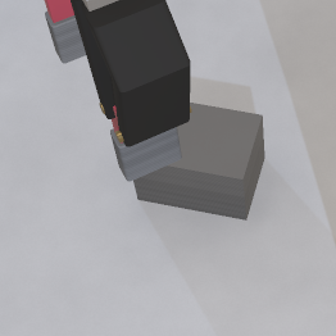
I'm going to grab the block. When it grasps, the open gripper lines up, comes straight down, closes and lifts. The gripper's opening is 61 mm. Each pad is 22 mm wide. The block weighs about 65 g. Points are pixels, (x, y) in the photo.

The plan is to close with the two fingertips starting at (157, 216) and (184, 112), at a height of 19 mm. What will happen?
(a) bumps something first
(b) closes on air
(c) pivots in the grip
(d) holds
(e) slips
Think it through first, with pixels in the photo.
Way in: clear.
The fingers overlap it by 16 mm from their tips.
Width at the pads: 37 mm
Once gripped, the pads press on it head-on.
Weight: about 65 g
Center of mass: (199, 158), 12 mm horizontally from the middle of where it's gripped
The pads can hold that.
Answer: d
